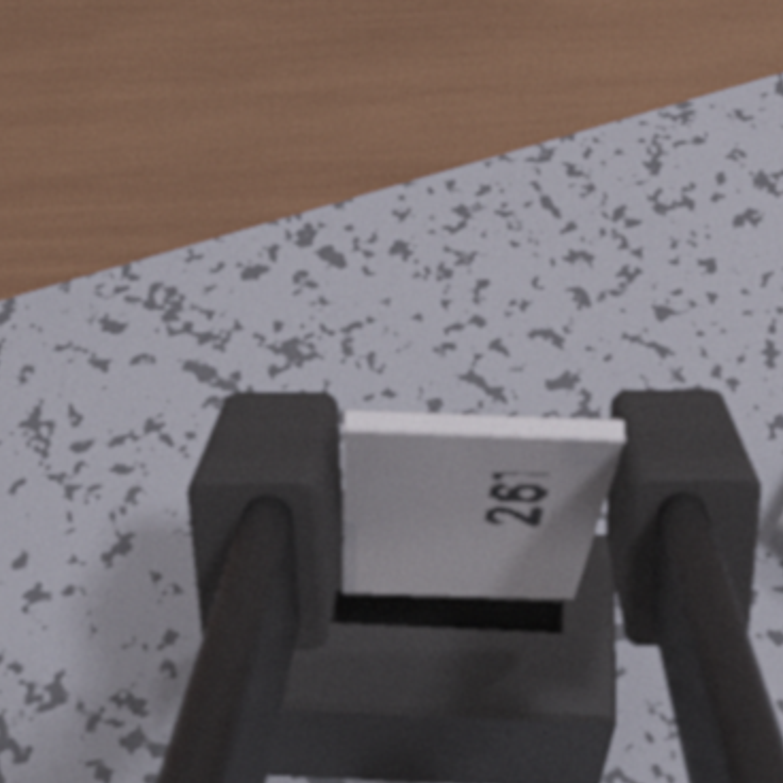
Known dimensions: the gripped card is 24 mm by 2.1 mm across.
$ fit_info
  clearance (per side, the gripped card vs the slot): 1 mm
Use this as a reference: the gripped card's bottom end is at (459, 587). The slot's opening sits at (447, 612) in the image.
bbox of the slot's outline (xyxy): [328, 590, 564, 634]
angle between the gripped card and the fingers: 56 degrees
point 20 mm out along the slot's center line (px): (445, 526)
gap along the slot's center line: 9 mm
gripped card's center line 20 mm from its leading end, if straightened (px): (459, 492)
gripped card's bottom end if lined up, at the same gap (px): (446, 574)
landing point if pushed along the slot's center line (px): (459, 624)

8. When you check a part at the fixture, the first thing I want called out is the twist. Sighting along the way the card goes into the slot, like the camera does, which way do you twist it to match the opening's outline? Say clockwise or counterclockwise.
clockwise

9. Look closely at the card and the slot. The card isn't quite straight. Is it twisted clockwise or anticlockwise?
anticlockwise

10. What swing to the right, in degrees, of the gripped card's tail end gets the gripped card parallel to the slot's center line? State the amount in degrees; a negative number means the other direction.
-4

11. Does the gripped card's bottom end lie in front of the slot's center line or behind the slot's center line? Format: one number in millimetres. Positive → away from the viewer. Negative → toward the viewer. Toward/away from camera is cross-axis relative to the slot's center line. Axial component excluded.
-2

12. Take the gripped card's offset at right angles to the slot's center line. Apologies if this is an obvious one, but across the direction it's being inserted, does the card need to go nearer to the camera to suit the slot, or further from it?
further

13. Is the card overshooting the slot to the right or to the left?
right
